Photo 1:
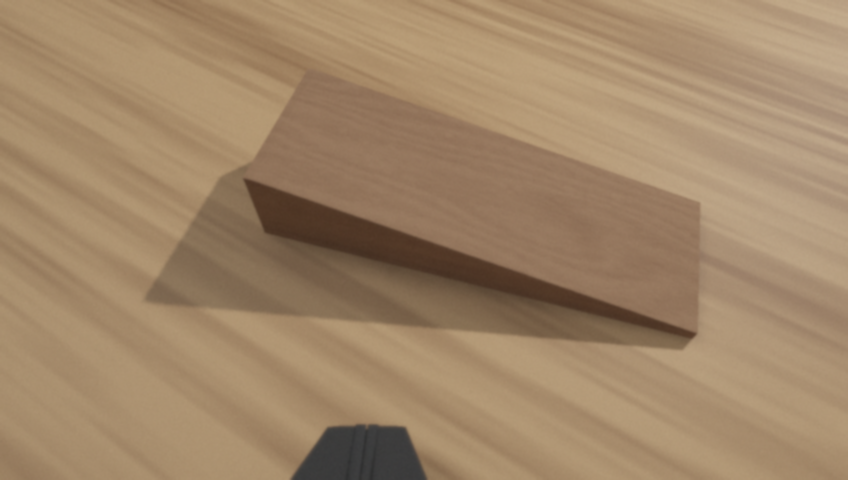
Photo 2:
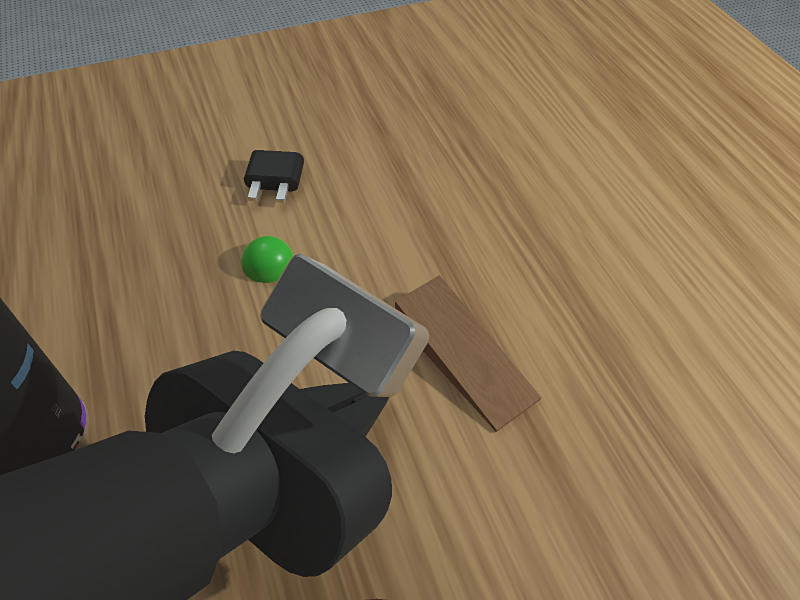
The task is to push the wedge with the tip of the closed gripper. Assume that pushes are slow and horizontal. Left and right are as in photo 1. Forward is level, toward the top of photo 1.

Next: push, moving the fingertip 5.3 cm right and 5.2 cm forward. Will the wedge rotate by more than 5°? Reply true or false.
true

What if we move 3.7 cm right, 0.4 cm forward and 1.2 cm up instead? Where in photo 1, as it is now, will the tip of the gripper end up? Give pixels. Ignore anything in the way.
[576, 398]

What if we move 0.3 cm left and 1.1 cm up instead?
[348, 421]

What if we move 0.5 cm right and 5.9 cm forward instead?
[403, 194]
